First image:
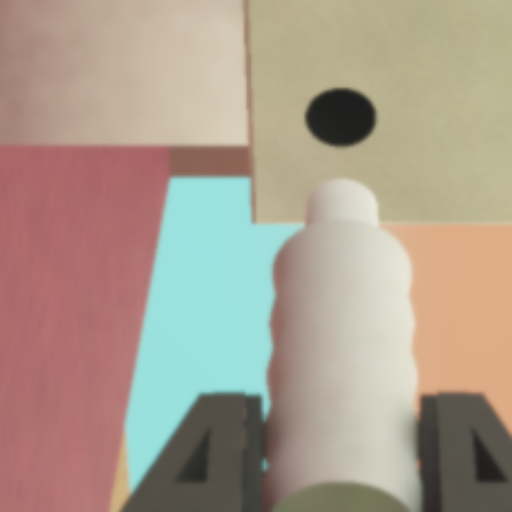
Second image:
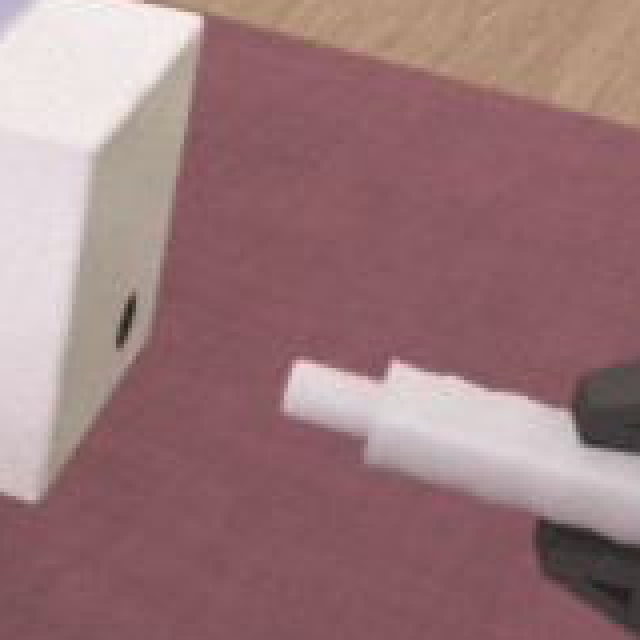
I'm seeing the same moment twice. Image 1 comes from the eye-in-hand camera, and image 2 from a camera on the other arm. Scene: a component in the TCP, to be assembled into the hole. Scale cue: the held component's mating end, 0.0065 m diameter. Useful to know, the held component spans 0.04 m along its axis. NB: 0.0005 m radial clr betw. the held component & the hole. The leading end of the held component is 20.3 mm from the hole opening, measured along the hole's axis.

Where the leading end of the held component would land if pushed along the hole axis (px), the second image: (116, 335)
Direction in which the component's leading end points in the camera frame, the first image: [0.00, -0.56, 0.83]
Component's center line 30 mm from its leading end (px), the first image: (341, 440)
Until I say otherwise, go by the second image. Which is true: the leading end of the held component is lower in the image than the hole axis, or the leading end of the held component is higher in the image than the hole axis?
Lower
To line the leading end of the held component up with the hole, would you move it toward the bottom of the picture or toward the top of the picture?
Up
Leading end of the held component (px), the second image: (290, 386)
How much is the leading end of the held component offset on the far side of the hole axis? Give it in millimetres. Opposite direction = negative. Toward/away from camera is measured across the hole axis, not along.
-3.3
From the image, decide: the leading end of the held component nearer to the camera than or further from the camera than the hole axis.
Nearer
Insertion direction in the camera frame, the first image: [0.00, -0.56, 0.83]
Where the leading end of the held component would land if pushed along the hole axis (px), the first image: (341, 86)
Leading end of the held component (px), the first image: (341, 206)
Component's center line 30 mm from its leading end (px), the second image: (572, 469)
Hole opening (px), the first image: (341, 117)
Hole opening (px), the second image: (126, 321)
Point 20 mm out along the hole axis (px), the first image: (340, 237)
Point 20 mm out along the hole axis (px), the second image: (296, 370)
